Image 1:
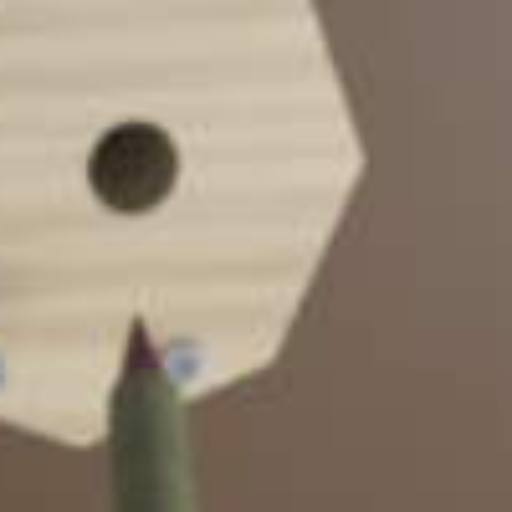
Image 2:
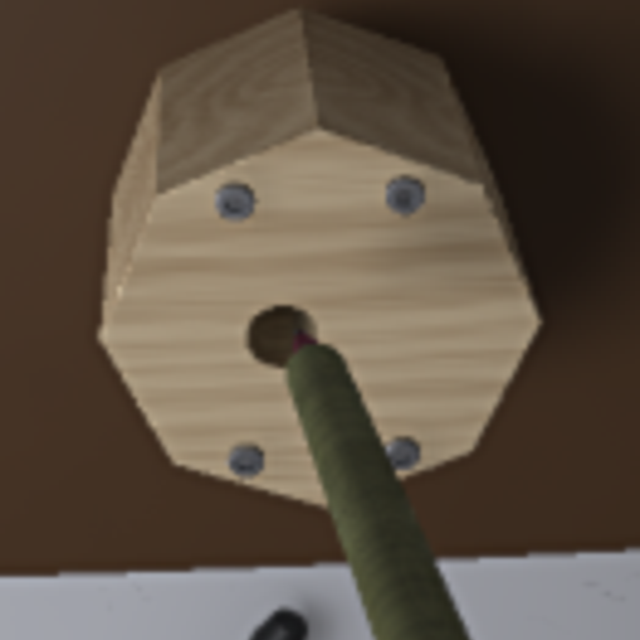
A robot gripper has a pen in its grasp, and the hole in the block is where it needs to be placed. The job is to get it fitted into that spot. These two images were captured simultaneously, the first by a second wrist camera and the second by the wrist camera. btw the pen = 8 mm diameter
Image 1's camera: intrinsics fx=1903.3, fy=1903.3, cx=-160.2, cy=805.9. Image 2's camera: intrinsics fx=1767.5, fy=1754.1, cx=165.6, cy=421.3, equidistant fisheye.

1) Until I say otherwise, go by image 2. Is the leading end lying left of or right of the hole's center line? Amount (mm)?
2.5 mm right
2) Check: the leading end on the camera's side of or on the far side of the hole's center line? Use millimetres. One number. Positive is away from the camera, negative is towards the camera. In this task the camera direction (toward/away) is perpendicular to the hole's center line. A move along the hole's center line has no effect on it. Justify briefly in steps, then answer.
Image 2: leading end at (299, 330), hole at (282, 336)
Image 1: leading end at (136, 318), hole at (133, 168)
Let g be the gap along the axis, d the offset away from image 2's camera, and s the offset to the right in image 2
s ≈ 2.5 mm
In image 2 it looks -0.7 mm out along the axis: 0.52 g + 0.86 d - 0.01 s = -0.7
In image 1 it looks 13.6 mm out along the axis: 0.22 g - 0.84 d - 0.5 s = 13.6
Solving: g = 19.5 mm, d = -12.6 mm
Final answer: -12.6
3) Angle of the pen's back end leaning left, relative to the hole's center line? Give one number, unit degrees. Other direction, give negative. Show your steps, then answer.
Leading end at (299, 330)
50 mm back along its center line: (352, 462)
If it were straight, that would be at (320, 555)
The difference has a component of 38.2 px right
At about 8.92 px/mm, that's 38.2 / 8.92 = 4.3 mm
Its back end leans asin(4.3 / 50) = 5° that way, so its leading end points left
Final answer: -5
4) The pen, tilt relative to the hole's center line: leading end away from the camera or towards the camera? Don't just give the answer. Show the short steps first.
Leading end at (299, 330)
50 mm back along its center line: (352, 462)
If it were straight, that would be at (320, 555)
The difference has a component of 81.4 px towards the camera
At about 7.08 px/mm, that's 81.4 / 7.08 = 11.5 mm
Its back end leans asin(11.5 / 50) = 13° that way, so its leading end points away from the camera
Final answer: away
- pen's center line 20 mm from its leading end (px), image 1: (145, 410)
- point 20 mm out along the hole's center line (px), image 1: (155, 202)
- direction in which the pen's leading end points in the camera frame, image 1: [0.07, -0.68, 0.73]
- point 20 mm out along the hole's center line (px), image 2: (288, 409)
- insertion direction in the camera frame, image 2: [0.01, -0.56, 0.83]
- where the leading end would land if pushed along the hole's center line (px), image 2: (292, 262)
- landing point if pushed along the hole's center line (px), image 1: (116, 277)
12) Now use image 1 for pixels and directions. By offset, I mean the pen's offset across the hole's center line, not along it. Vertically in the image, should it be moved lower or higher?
Higher
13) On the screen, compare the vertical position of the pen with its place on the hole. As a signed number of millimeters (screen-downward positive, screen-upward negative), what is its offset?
+12.8 mm
